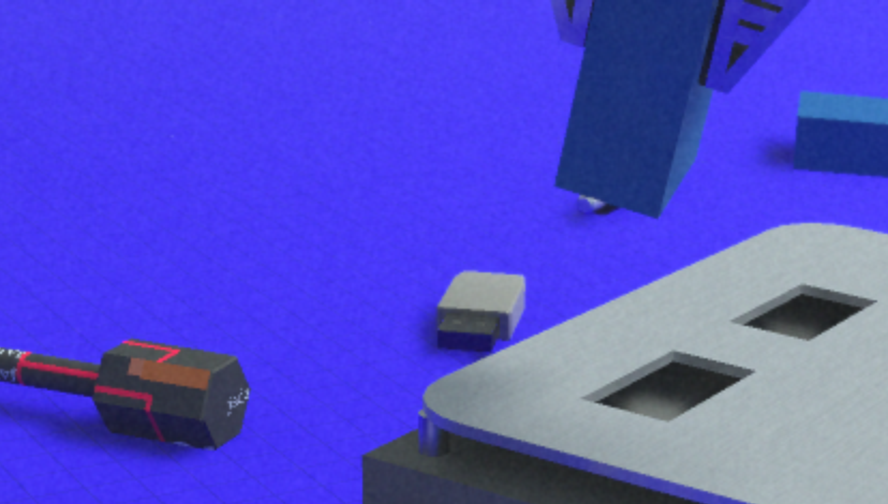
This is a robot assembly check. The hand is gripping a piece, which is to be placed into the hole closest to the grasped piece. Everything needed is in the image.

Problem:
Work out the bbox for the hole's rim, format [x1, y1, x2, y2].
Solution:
[579, 350, 757, 422]
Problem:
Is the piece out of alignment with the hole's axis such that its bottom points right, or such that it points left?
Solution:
Left
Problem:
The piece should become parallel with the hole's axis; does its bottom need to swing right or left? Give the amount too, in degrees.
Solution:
Right, 11°
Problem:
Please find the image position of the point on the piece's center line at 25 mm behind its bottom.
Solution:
(663, 25)
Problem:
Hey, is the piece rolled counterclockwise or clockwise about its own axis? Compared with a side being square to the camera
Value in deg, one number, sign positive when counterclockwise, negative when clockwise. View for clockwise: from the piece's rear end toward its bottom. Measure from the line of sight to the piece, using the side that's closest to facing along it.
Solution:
-8
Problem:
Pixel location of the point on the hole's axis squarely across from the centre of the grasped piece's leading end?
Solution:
(682, 170)
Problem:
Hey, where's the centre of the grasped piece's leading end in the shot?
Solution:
(627, 172)
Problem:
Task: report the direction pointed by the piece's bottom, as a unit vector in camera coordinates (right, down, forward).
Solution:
[-0.27, 0.83, 0.48]
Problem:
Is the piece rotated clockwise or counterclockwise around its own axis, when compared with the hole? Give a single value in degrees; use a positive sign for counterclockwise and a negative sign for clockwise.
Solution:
19
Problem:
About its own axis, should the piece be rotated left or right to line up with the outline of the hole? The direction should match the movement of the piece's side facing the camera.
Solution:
Left
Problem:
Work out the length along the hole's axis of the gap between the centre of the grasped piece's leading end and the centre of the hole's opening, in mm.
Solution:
37.6 mm
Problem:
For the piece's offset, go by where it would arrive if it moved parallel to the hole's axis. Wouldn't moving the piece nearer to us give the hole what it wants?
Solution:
No
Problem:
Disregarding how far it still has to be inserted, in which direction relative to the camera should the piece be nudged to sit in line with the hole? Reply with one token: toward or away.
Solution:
away
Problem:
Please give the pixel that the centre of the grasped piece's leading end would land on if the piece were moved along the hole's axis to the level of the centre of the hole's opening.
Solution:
(619, 389)
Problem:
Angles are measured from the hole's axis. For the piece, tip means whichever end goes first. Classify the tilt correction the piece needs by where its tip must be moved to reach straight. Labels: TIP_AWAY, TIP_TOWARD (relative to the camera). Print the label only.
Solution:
TIP_TOWARD
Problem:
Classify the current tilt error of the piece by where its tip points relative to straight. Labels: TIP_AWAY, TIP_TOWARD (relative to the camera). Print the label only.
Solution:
TIP_AWAY
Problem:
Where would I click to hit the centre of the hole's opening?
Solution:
(671, 384)
